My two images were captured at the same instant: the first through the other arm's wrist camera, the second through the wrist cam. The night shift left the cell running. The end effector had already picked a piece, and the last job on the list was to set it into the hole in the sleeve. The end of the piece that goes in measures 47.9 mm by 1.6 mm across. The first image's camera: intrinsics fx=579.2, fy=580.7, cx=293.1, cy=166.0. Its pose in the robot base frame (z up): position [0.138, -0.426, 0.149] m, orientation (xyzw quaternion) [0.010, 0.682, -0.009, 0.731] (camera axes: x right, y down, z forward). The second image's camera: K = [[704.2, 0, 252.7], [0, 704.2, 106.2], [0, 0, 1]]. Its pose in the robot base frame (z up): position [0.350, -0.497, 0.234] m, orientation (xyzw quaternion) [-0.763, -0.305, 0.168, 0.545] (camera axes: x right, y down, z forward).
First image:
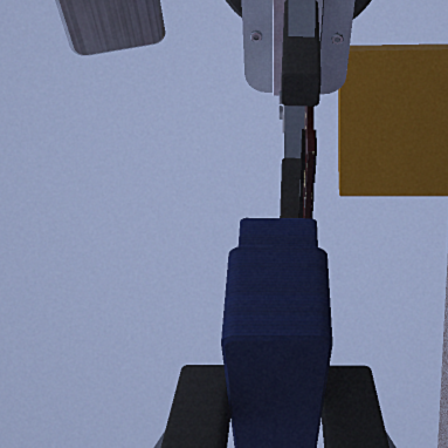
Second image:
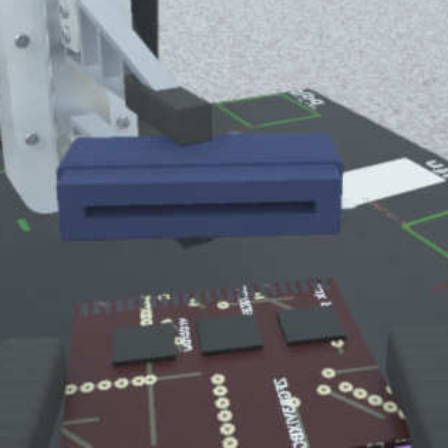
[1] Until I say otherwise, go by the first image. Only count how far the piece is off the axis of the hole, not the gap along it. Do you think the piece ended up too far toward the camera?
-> No
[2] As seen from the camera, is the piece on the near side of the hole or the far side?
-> far
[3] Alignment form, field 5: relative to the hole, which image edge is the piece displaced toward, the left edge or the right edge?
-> Right edge
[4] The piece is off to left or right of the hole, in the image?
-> Right
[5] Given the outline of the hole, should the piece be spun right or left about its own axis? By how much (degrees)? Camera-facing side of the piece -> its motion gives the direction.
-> 0°
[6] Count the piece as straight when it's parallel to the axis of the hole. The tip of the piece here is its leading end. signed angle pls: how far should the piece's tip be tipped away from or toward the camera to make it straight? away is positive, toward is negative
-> +8°
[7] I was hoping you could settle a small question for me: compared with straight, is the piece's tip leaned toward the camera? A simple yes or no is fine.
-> Yes
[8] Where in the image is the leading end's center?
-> [306, 232]
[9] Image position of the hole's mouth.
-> [277, 307]
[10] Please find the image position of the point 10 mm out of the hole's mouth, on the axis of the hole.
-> [278, 267]
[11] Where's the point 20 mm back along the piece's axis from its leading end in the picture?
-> [306, 179]
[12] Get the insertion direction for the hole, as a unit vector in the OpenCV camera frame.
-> [0.01, 0.71, -0.70]
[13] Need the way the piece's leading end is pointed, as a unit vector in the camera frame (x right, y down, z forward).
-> [-0.01, 0.61, -0.79]
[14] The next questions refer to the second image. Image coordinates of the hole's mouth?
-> [200, 209]
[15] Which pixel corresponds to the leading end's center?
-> [207, 293]
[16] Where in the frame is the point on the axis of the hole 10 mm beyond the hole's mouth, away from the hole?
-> [199, 232]
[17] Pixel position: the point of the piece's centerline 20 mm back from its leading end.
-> [222, 364]
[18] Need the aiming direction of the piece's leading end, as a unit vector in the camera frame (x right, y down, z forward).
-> [-0.18, -0.32, 0.93]
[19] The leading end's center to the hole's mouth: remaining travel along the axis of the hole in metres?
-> 0.0213 m
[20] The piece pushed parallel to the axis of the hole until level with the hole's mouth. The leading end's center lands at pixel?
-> [209, 238]
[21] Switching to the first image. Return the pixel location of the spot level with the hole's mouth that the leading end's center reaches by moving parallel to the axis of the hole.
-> [309, 311]
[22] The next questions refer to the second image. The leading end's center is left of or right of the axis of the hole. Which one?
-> Right
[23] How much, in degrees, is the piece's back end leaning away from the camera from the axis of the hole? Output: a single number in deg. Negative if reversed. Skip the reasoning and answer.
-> 1
